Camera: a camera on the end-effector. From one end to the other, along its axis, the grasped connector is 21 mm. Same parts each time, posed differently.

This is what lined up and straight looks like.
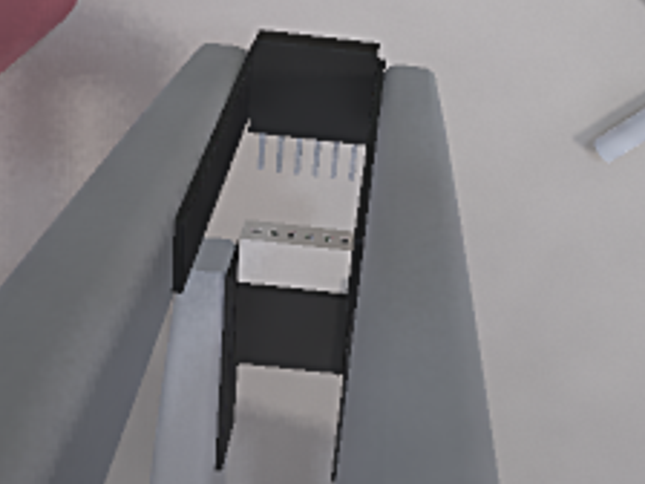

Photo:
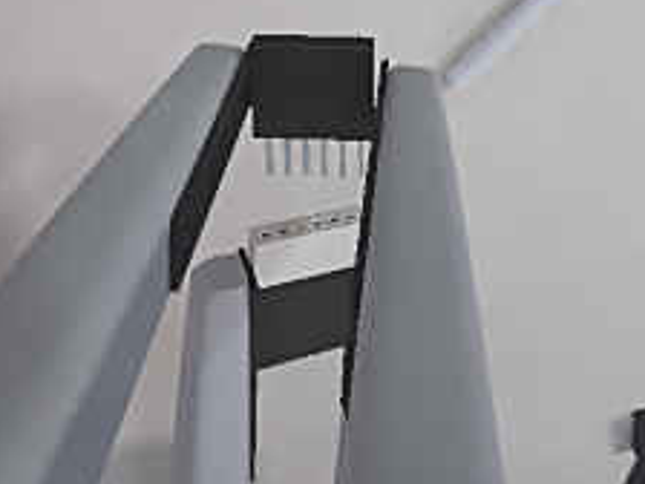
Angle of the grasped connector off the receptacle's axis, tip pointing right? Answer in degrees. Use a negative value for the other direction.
+3.6
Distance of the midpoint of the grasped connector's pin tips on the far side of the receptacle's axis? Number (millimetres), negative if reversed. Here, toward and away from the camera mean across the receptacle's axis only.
-2.3
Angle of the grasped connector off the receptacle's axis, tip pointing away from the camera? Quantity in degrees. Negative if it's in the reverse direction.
-0.6
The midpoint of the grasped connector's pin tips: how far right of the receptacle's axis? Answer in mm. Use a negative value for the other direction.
+0.7

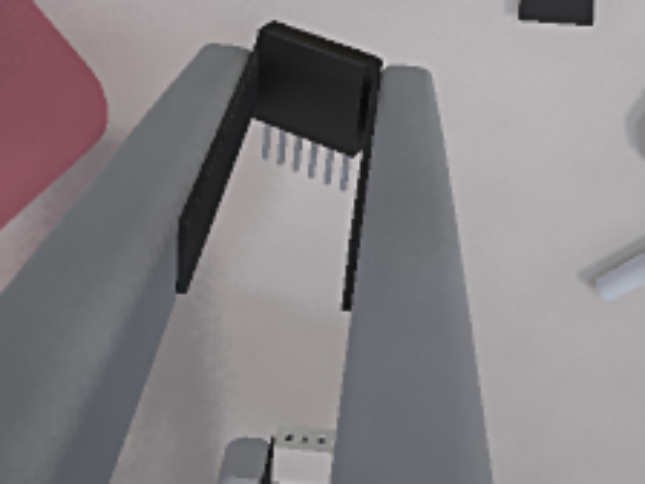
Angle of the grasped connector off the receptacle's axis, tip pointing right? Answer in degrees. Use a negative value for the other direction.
-0.6
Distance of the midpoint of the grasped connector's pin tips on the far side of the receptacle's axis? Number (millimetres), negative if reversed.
+1.5
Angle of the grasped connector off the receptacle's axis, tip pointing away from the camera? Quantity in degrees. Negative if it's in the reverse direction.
+0.1
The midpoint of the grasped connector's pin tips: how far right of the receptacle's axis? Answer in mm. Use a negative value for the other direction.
-7.7

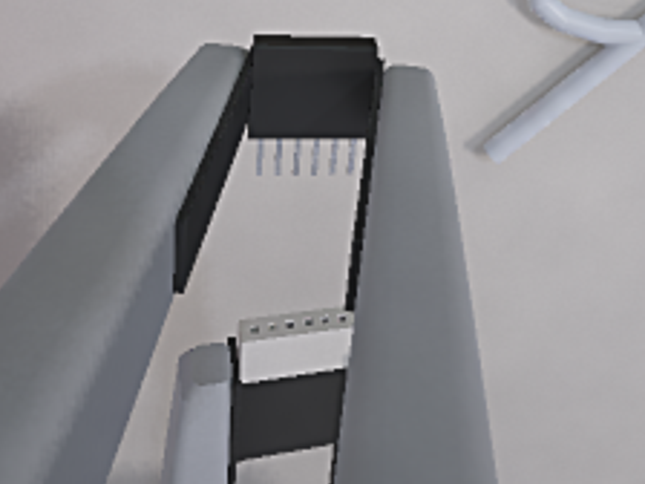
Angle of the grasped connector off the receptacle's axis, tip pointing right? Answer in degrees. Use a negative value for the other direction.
+0.1
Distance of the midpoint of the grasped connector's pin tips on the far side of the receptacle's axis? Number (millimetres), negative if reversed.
+4.7
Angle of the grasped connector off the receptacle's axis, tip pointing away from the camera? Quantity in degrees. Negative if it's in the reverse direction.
-0.2
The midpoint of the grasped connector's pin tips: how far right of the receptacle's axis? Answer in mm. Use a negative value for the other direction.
-1.1

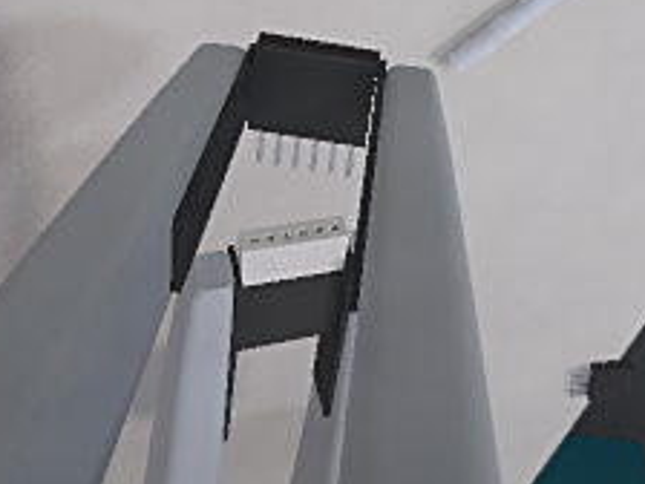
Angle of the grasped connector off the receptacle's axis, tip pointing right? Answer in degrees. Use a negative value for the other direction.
+0.6
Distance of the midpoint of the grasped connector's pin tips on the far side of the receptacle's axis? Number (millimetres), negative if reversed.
-5.1
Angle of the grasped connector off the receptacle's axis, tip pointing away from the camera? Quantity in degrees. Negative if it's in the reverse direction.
-0.3
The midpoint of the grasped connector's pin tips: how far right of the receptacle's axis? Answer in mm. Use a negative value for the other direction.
0.0

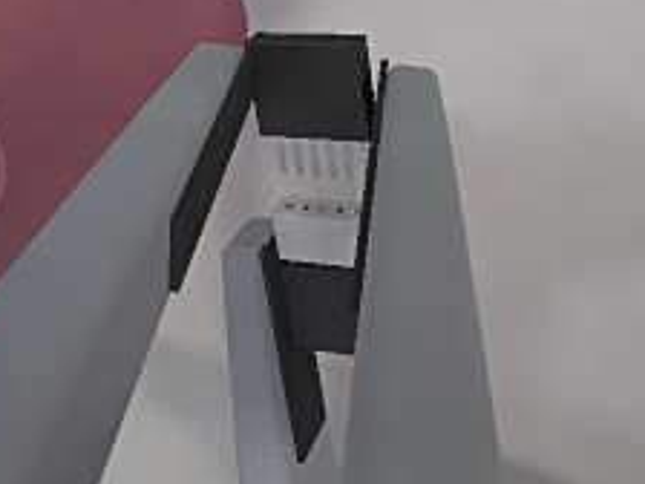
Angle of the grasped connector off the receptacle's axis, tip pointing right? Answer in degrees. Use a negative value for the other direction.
0.0
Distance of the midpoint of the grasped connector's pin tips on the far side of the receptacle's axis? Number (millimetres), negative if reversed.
0.0
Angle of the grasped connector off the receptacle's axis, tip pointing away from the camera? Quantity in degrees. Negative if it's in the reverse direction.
0.0
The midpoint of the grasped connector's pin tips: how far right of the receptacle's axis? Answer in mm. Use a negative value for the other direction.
0.0

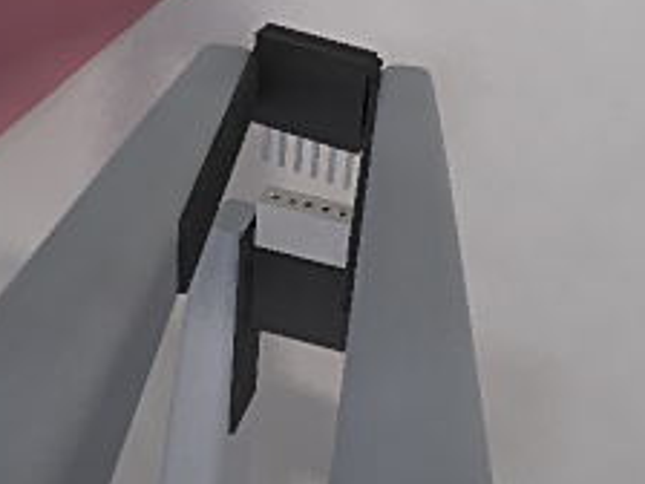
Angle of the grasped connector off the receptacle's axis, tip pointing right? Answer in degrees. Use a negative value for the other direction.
+0.4
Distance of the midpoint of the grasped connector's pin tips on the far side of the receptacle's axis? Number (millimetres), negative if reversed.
-0.8
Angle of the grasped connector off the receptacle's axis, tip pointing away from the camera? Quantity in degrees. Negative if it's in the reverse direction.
-0.1
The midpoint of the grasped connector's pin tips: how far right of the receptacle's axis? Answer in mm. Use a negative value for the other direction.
-2.1
